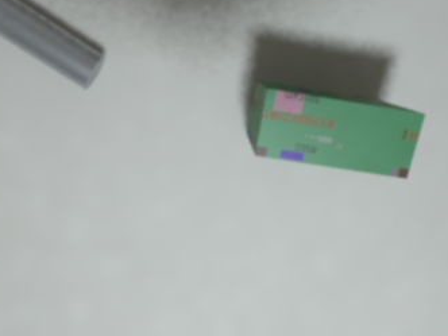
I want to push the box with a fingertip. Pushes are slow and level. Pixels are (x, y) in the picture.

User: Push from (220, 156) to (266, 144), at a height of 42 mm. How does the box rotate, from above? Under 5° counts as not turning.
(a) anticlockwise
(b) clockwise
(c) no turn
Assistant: c
